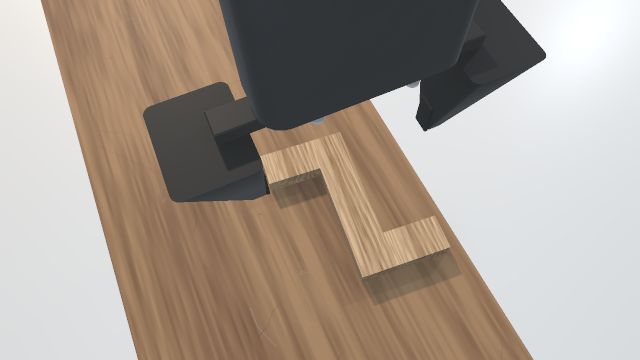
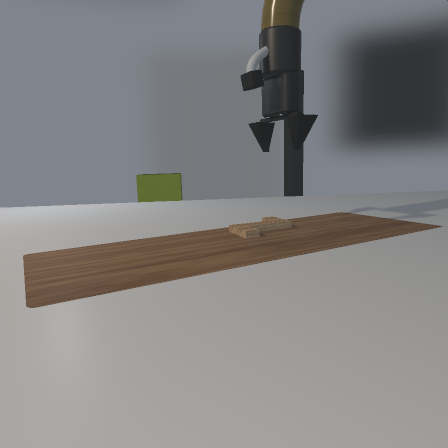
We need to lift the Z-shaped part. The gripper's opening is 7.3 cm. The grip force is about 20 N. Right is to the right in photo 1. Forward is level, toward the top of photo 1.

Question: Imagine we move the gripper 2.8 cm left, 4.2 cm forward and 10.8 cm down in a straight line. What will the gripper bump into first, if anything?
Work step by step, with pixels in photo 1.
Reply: Path of the gripper's tip: (345, 154) to (298, 180)
Height above the table: 13.0 cm to 2.3 cm
Nothing is in the way.
Answer: Nothing
